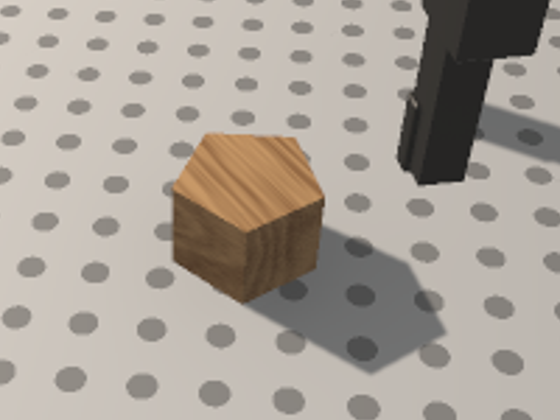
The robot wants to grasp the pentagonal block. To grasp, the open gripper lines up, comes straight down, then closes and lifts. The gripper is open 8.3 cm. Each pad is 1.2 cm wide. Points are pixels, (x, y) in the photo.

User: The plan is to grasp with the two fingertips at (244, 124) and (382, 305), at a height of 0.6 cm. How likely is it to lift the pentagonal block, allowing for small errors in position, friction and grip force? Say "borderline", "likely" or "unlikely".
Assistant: borderline
